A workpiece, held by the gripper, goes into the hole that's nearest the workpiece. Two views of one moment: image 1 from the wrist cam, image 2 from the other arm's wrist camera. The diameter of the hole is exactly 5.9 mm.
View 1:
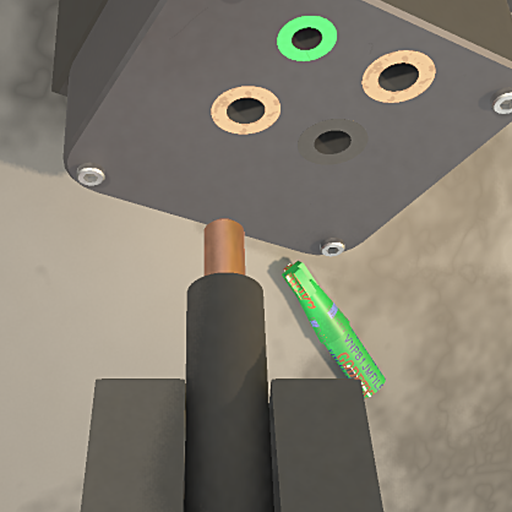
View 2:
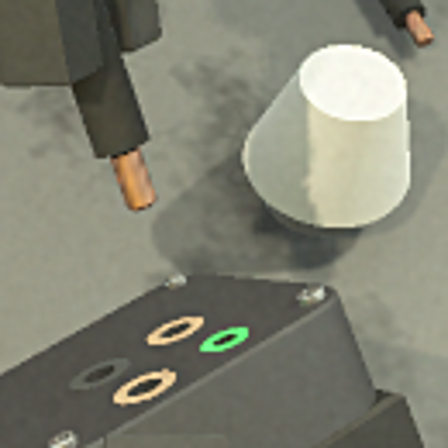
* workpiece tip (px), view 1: [223, 227]
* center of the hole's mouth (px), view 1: [245, 110]
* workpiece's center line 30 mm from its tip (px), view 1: [227, 430]
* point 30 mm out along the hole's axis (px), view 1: [258, 279]
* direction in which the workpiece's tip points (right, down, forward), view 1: [0.00, -0.81, 0.58]
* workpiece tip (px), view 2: [143, 207]
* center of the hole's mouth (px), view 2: [175, 330]
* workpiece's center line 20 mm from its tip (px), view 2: [105, 98]
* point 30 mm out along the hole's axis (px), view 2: [109, 174]
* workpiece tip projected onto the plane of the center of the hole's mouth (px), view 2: [190, 319]
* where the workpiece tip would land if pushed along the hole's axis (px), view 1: [217, 107]
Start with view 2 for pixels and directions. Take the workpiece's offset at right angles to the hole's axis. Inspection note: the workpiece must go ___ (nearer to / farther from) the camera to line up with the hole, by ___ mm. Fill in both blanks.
Nearer to, 3.0 mm
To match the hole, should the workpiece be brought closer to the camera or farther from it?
Closer
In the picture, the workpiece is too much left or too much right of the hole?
Too much right
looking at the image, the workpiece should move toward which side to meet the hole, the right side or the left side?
the left side
